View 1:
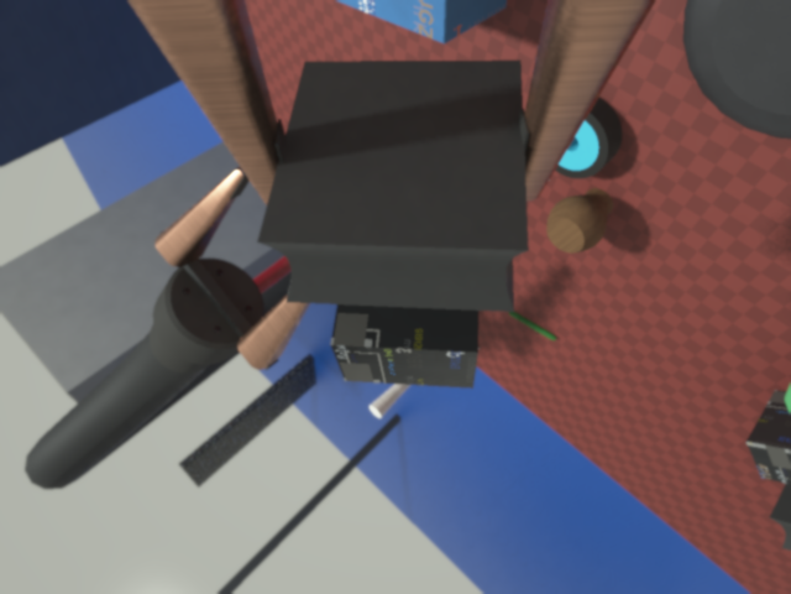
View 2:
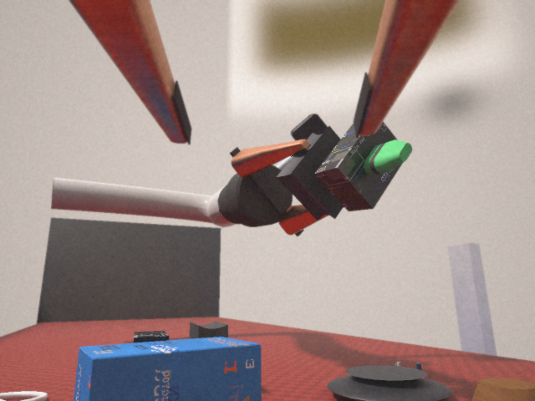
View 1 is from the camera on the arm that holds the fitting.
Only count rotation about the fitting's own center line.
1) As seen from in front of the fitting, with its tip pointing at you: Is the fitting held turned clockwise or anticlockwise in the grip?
anticlockwise
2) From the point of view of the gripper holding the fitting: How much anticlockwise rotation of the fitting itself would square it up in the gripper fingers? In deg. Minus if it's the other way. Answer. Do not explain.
7
